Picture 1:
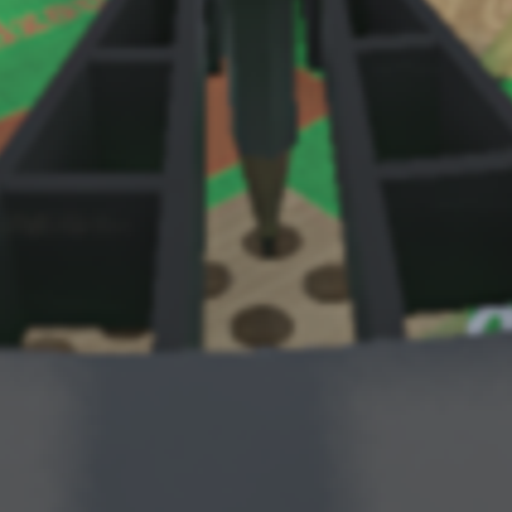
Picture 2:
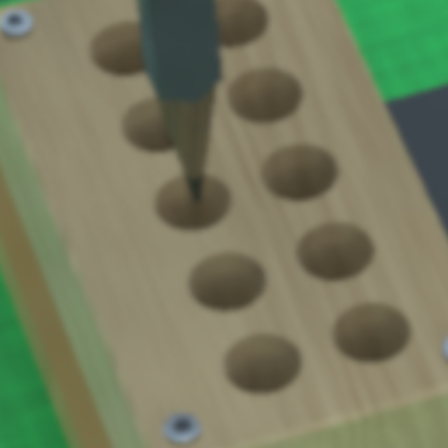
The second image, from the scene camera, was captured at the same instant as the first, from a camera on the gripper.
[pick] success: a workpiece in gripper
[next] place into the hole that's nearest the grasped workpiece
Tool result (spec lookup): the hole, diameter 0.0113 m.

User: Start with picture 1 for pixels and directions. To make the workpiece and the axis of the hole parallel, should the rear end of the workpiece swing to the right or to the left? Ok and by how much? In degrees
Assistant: 0.6° left
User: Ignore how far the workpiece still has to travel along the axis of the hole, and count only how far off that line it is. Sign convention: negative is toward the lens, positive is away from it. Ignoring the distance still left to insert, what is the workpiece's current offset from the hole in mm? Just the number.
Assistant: -2.5
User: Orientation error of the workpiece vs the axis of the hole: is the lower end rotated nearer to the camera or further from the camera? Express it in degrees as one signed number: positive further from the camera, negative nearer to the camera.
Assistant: -0.3
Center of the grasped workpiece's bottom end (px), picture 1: x=268, y=259
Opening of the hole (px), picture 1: x=261, y=326
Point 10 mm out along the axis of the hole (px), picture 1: x=259, y=285
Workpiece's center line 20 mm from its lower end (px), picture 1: x=265, y=163
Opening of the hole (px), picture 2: x=227, y=281
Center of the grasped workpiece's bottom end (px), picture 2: x=197, y=199
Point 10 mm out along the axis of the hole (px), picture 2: x=222, y=234
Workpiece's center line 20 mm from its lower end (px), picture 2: x=186, y=99
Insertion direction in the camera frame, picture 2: [0.03, 0.56, 0.83]
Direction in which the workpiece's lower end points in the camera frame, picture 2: [0.03, 0.55, 0.84]
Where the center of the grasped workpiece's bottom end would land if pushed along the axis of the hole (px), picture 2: x=206, y=286
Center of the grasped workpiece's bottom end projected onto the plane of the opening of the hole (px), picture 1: x=272, y=336
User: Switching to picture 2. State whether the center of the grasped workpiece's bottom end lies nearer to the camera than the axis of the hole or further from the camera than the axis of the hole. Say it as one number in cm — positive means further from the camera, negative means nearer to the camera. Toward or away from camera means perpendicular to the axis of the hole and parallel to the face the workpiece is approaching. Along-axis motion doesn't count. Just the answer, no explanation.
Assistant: -0.05
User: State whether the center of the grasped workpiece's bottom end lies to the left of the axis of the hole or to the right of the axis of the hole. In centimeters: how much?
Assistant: 0.30 cm left
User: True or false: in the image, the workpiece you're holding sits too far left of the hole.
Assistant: True
